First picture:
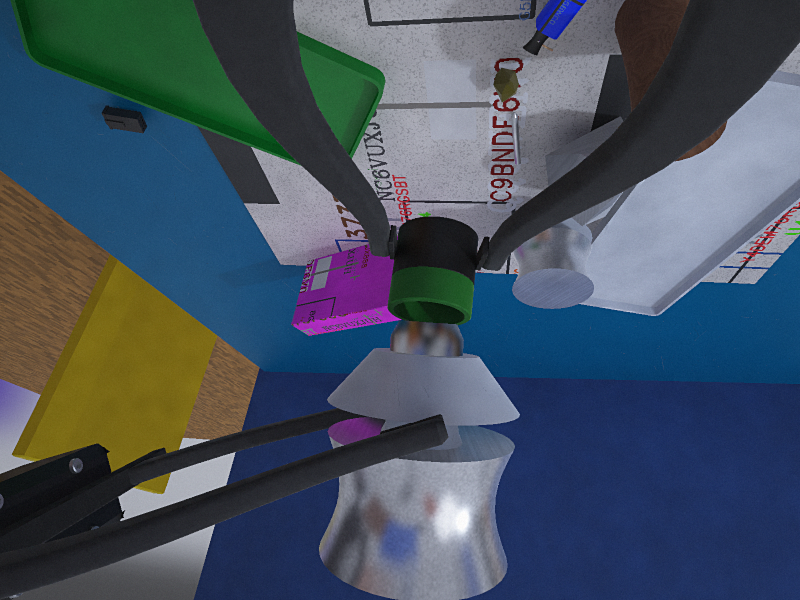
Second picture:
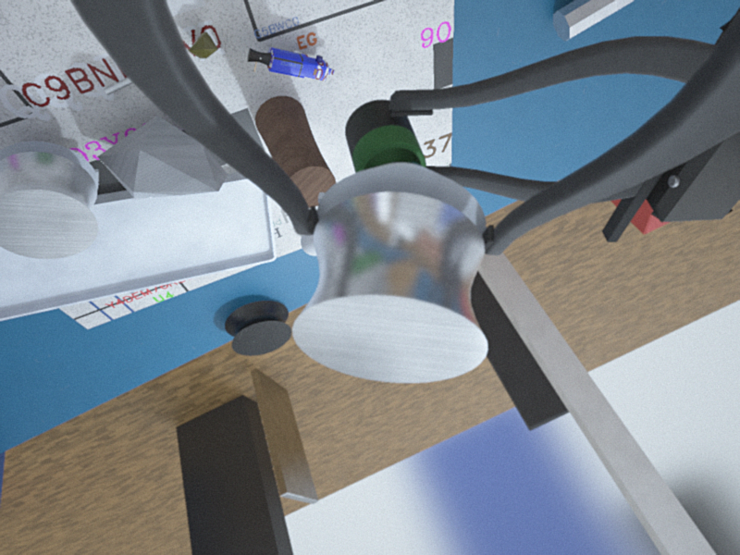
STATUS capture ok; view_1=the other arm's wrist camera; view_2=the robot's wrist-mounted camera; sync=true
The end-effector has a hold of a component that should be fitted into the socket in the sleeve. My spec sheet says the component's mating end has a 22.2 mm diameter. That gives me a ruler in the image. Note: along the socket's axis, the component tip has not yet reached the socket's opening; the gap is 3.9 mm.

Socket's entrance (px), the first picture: (428, 313)
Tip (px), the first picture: (428, 322)
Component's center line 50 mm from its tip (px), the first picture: (416, 487)
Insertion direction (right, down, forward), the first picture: [0.13, -0.93, 0.33]
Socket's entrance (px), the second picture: (392, 172)
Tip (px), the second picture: (404, 178)
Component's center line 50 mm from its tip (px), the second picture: (393, 292)
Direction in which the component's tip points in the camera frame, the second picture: [0.11, -0.83, 0.55]
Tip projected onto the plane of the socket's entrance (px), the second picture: (401, 171)
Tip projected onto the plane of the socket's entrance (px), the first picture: (429, 310)
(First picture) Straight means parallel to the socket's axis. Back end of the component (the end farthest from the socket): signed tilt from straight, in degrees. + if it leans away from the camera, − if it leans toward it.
18°
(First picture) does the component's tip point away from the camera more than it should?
no
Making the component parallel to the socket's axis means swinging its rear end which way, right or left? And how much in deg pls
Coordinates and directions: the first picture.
Left, 3°
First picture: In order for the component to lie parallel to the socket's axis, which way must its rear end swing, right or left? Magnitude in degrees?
Left, 3°
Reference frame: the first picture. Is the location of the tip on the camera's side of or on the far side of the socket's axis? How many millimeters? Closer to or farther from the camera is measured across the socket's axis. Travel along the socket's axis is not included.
Camera's side, 3.8 mm
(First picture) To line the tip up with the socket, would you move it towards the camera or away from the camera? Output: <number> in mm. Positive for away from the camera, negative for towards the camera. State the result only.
3.8
